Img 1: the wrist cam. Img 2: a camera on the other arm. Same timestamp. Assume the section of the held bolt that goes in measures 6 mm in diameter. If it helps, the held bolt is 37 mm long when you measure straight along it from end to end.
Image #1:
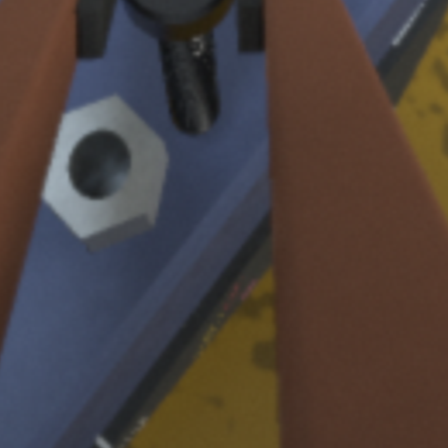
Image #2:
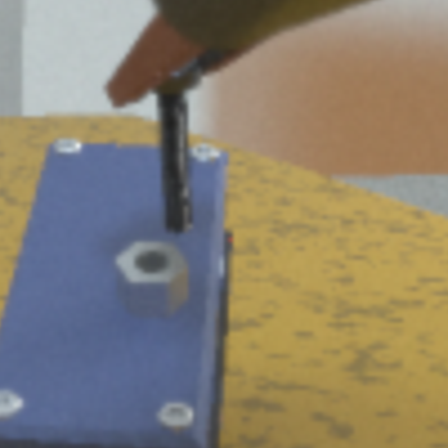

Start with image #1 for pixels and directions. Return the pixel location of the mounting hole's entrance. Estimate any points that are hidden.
(99, 164)
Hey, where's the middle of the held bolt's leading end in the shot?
(194, 109)
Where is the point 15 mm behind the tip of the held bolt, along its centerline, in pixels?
(188, 55)
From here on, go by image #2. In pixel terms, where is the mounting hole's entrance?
(152, 262)
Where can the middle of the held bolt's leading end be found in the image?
(178, 227)
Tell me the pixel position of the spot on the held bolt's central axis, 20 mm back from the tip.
(174, 139)
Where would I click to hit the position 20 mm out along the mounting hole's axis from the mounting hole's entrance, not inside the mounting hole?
(151, 178)
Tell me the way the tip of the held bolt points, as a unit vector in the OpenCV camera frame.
[0.08, 0.82, 0.57]
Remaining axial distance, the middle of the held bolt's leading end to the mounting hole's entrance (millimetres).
0.7 mm
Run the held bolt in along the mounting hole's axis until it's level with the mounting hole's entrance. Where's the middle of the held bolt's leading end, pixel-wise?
(178, 229)
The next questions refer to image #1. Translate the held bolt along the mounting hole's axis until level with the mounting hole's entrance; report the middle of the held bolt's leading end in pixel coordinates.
(195, 110)
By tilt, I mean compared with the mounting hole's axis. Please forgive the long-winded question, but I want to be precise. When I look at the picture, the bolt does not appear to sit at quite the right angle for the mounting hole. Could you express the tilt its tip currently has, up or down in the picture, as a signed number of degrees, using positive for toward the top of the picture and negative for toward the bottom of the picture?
-6.0°
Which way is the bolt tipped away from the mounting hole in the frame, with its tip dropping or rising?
dropping
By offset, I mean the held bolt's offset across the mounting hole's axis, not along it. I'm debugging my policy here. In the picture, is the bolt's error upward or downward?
Upward
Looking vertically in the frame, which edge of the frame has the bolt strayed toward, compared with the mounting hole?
The top edge
